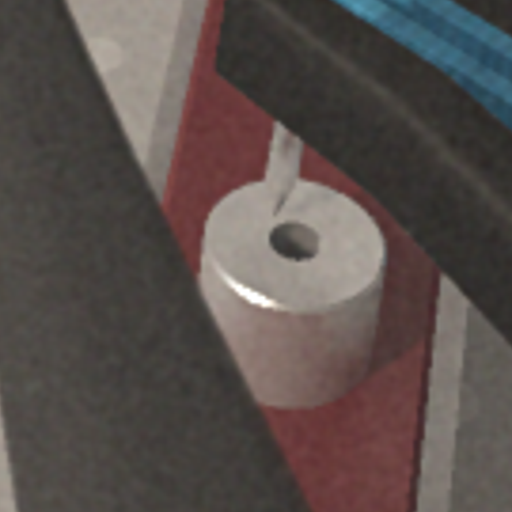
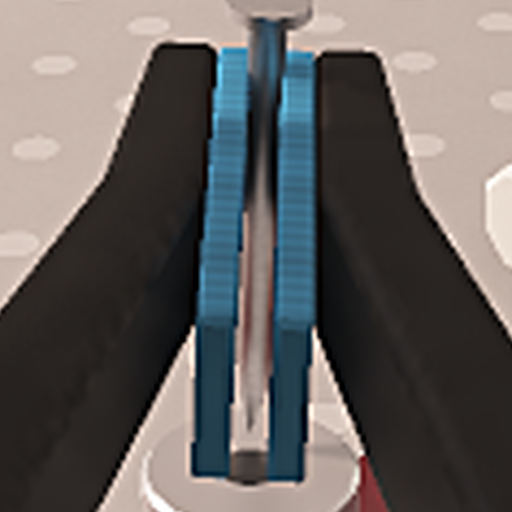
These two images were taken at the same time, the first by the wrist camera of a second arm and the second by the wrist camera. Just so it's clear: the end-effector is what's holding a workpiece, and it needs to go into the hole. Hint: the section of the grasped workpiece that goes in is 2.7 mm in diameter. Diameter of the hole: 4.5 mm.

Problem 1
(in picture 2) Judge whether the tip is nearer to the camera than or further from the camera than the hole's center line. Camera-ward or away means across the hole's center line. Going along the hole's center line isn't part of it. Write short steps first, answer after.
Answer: Picture 2: tip at x=249, y=430, hole at x=250, y=467
Picture 1: tip at x=274, y=214, hole at x=295, y=241
Let g be the gap along the axis, d the offset away from picture 2's camera, and s the offset to the right in picture 2
s ≈ 0.1 mm
In picture 2 it looks 2.6 mm out along the axis: 0.82 g + 0.57 d = 2.6
In picture 1 it looks -2.1 mm across the axis (right is positive): -0.86 d + 0.52 s = -2.1
Solving: g = 1.4 mm, d = 2.5 mm
=> Further
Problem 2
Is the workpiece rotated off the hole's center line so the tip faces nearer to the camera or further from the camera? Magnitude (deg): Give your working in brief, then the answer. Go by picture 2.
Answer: Tip at x=249, y=430
30 mm back along its center line: x=266, y=56
If it were straight, that would be at x=239, y=54
The difference has a component of 2.5 px nearer to the camera
At about 6.42 px/mm, that's 2.5 / 6.42 = 0.4 mm
Its top leans asin(0.4 / 30) = 1° that way, so its tip points further from the camera
=> Further, 1 degree
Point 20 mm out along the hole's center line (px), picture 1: x=318, y=72
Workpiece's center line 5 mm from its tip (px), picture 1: x=282, y=172
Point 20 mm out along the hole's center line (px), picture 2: x=243, y=221
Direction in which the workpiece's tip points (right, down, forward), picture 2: [-0.02, 0.91, 0.42]
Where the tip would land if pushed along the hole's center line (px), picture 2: x=250, y=447
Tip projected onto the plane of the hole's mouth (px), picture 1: x=273, y=226
